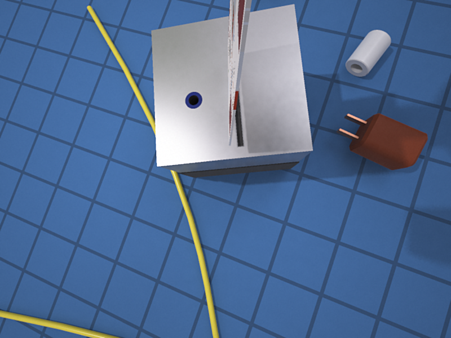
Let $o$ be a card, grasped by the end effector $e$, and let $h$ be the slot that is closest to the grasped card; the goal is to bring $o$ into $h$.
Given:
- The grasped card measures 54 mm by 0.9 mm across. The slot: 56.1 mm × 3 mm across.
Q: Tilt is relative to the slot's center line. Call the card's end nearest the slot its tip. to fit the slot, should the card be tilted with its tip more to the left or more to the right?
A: right

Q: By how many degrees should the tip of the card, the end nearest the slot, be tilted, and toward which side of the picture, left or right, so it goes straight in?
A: 10° to the right

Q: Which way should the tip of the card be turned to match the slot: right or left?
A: Right

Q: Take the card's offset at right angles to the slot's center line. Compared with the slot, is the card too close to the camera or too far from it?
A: Too close

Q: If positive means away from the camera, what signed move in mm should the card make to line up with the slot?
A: +3.4 mm

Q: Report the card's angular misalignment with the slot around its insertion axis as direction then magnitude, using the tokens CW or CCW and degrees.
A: CW 4

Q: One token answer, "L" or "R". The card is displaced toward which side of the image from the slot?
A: L

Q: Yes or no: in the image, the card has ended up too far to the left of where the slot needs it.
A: Yes

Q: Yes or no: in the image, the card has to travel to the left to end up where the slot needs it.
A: No

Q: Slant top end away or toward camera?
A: toward

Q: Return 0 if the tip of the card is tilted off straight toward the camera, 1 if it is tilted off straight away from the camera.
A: 0

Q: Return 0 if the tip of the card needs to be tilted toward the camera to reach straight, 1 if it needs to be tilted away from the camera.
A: 1
